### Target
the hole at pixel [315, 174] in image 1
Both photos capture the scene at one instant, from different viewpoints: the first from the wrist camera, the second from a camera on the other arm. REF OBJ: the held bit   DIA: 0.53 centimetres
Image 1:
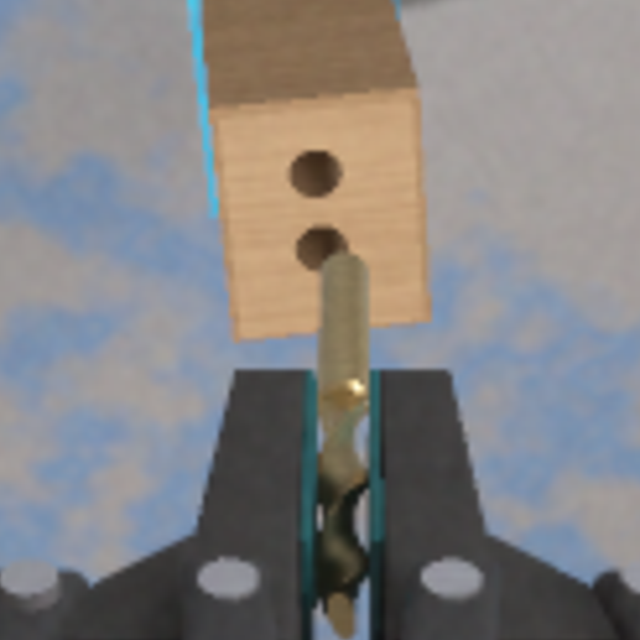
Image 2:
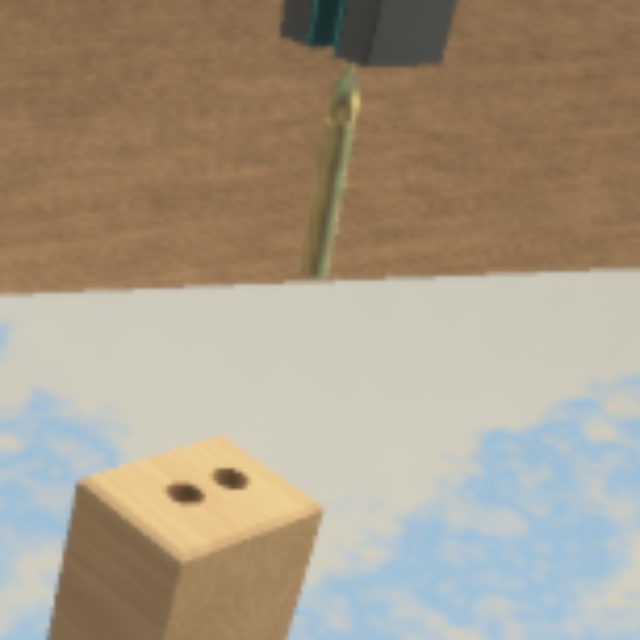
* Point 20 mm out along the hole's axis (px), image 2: (255,378)

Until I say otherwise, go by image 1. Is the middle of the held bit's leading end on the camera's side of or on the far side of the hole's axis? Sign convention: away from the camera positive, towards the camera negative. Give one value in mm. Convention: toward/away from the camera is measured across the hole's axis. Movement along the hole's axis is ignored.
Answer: -7

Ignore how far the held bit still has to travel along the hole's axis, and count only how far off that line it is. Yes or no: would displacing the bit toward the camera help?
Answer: No
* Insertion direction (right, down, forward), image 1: [-0.09, -0.54, 0.84]
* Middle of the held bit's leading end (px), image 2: (311,275)
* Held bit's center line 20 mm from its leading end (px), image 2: (332,159)
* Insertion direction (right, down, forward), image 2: [-0.21, 0.89, 0.41]
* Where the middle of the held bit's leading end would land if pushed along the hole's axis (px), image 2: (261,470)
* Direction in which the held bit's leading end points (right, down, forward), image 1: [0.00, -0.54, 0.84]

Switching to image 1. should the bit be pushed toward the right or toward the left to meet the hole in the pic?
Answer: toward the left

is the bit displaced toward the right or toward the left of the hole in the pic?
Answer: toward the right
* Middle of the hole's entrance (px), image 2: (230,478)

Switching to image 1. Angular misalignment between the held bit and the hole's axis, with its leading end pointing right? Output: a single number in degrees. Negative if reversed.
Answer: 5

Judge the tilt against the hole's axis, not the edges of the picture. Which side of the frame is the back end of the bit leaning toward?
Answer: Left
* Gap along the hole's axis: 38 mm
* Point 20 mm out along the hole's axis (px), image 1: (328,249)
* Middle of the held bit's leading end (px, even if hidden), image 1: (344,271)
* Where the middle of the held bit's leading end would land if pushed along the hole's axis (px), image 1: (316,122)
